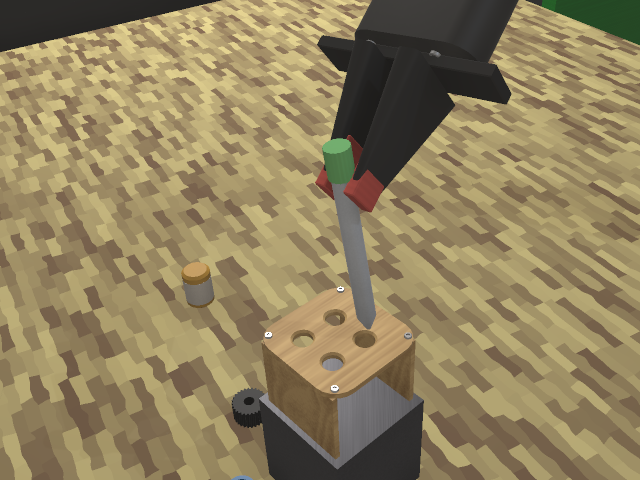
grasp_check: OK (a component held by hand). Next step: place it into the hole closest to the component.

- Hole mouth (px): (364, 338)
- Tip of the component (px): (368, 327)
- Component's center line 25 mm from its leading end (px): (362, 290)
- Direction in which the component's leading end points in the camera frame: [0.17, 0.78, 0.60]
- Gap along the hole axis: 3.6 mm
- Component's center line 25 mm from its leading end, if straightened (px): (368, 289)
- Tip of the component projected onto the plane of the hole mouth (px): (368, 333)
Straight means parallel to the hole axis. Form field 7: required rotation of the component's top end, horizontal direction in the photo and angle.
Right, 7°
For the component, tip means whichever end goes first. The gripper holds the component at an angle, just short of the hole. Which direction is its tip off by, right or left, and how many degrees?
Right, 7 degrees
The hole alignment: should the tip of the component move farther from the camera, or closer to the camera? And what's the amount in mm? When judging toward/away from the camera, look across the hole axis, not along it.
4.1 mm closer
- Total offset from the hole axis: 4.5 mm
